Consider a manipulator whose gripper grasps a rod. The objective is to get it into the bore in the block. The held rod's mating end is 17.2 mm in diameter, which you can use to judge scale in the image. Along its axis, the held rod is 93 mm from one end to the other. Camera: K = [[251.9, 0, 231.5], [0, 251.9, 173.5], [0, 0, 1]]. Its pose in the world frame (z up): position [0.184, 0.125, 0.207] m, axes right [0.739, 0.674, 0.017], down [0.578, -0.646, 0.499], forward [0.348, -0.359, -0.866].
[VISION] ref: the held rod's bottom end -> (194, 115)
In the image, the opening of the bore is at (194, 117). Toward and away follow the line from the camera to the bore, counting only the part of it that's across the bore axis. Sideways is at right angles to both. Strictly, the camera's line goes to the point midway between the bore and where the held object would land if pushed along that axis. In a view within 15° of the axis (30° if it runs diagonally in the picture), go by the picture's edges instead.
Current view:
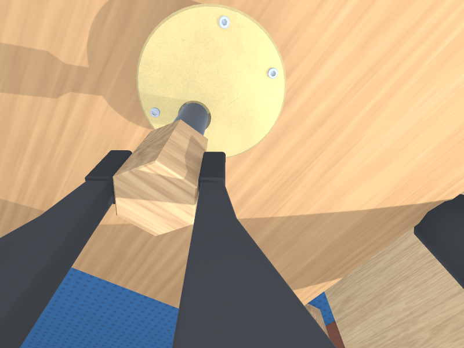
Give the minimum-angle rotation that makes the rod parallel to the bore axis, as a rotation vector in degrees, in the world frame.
[0, 1, 0]
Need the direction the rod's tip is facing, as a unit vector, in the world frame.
[0.02, 0.00, -1.00]
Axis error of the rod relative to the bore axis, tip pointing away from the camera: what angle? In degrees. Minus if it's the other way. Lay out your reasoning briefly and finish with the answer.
If it were straight, the rod would be seen about 18° from end-on
It's seen about 18° from end-on
Its rear end leans 18 - 18 = 0°
Answer: 0
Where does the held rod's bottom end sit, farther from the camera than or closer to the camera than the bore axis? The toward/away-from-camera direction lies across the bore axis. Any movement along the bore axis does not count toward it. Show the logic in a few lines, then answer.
Tip at (194, 115), bore at (194, 117)
Gap along the axis ≈ 1.4 mm
Pushed straight in, it lands at (194, 115)
Its miss has a component of 2.0 px closer to the camera
Scale that way ≈ 1.53 px/mm
Offset = 2.0 / 1.53 = 1.3 mm
Answer: Closer
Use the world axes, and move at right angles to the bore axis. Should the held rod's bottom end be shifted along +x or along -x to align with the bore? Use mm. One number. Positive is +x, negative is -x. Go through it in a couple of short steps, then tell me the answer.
Move right ≈ 0.3 mm, along [0.95, 0.32, 0.00]
Move farther from the camera ≈ 1.3 mm, along [0.32, -0.95, 0.00]
x: 0.3 × 0.95 + 1.3 × 0.32 = 0.7 mm
Answer: 0.7
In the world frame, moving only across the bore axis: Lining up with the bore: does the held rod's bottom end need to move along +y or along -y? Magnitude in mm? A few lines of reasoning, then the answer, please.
Move right ≈ 0.3 mm, along [0.95, 0.32, 0.00]
Move farther from the camera ≈ 1.3 mm, along [0.32, -0.95, 0.00]
y: 0.3 × 0.32 + 1.3 × -0.95 = -1.1 mm
Answer: 1.1 mm -y
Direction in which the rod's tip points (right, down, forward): [0.00, -0.48, 0.88]
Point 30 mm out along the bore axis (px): (188, 134)
